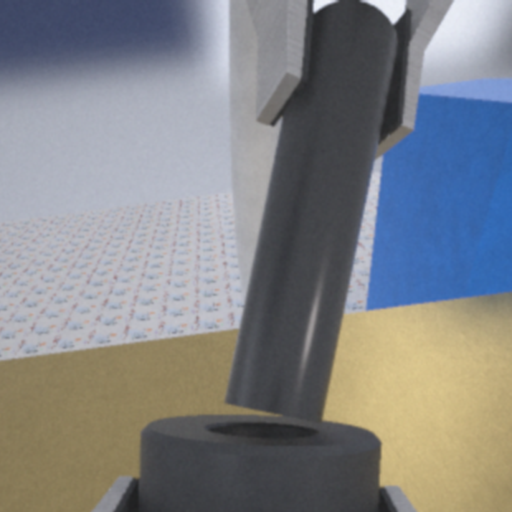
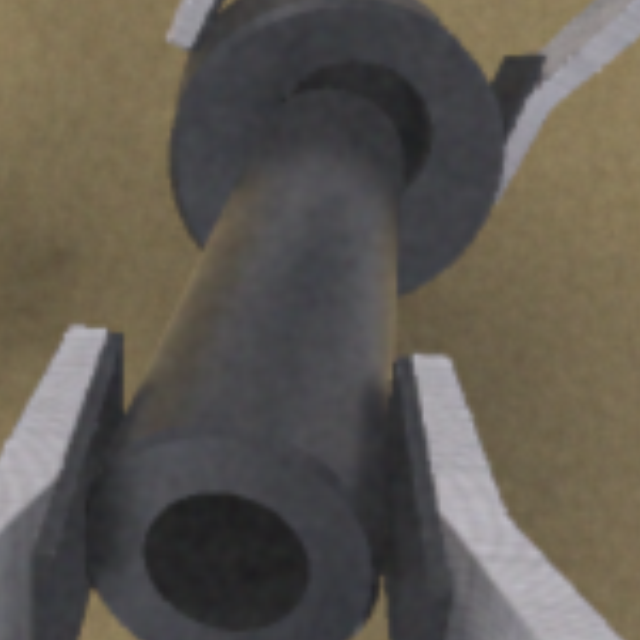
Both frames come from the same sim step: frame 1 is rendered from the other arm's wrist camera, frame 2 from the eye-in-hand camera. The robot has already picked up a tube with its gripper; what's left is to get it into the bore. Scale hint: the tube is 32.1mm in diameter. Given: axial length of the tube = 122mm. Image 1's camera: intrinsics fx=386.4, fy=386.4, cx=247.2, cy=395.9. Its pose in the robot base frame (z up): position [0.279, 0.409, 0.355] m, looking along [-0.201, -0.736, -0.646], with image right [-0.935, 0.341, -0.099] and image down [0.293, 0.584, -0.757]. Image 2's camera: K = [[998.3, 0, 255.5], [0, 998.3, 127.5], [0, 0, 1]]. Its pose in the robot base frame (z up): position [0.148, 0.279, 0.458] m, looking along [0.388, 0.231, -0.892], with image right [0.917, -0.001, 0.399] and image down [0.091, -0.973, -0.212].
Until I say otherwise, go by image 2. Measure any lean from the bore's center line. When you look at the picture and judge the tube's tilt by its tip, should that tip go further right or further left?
The tip should go further left.
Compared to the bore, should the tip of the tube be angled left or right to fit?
Left.
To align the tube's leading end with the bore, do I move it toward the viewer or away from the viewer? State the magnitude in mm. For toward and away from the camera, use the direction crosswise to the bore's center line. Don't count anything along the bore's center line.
1 mm toward
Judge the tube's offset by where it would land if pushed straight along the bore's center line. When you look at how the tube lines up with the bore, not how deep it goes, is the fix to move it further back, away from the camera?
No
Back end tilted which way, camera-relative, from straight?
Toward the camera.
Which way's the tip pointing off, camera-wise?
Away from the camera.
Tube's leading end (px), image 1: (272, 413)
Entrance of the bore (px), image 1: (261, 428)
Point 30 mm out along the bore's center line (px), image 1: (265, 331)
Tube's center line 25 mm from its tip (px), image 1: (287, 337)
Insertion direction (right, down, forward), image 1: [-0.04, 1.00, 0.05]
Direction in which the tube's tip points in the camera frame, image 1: [-0.20, 0.98, -0.02]
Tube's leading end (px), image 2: (328, 159)
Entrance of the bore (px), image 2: (352, 138)
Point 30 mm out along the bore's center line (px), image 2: (370, 189)
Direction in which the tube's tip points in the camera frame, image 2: [0.16, -0.31, 0.94]
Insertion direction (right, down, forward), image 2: [-0.02, -0.32, 0.95]
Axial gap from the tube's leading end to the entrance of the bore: 5 mm
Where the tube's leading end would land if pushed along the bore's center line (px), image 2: (327, 151)
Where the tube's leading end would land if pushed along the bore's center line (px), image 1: (271, 427)
